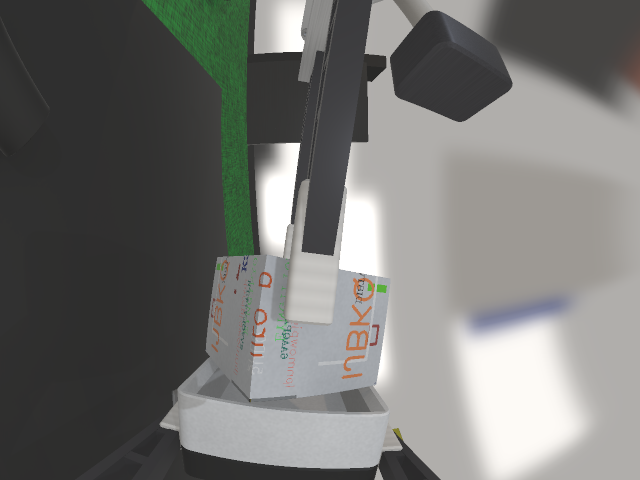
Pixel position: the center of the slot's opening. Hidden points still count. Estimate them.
(286, 372)

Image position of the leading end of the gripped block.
(284, 371)

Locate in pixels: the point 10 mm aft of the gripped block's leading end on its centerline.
(288, 334)

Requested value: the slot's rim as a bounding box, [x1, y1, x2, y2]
[193, 345, 374, 407]

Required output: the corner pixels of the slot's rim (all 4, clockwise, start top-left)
(232, 345), (344, 357), (374, 407), (193, 388)

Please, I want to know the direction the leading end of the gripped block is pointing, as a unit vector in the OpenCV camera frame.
[-0.13, 0.98, -0.17]

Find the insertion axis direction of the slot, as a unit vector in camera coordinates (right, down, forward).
[-0.11, 0.99, -0.11]

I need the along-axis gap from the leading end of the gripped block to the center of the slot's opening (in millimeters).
1.5 mm

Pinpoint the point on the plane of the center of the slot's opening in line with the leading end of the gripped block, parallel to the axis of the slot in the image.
(283, 376)

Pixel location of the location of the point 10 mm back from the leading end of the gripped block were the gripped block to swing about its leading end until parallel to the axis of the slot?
(287, 334)

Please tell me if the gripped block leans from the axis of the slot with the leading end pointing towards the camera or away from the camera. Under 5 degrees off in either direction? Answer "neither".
neither

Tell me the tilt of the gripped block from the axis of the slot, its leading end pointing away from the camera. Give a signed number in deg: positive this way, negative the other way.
-3

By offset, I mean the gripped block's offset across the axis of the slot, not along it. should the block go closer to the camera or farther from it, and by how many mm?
farther from the camera, 3.2 mm

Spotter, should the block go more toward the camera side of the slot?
No

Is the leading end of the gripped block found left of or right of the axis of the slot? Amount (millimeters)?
Left, 0.6 mm

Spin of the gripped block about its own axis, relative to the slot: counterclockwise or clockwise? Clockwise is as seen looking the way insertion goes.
Counterclockwise

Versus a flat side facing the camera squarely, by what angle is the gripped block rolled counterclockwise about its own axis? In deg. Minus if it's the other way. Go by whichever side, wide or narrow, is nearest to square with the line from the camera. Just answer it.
31

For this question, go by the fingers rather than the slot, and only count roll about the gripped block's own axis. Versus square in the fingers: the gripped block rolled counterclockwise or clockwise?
Counterclockwise
